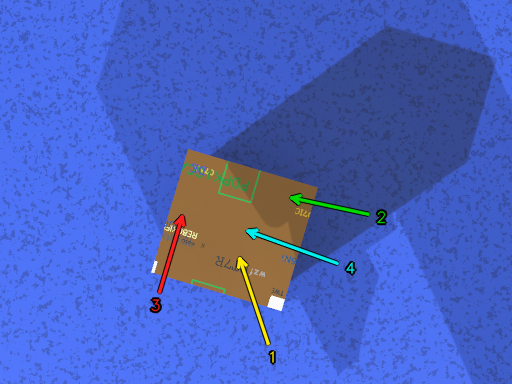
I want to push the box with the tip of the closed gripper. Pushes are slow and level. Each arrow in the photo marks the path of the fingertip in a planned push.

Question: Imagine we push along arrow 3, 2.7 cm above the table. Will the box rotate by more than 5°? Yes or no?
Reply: Yes
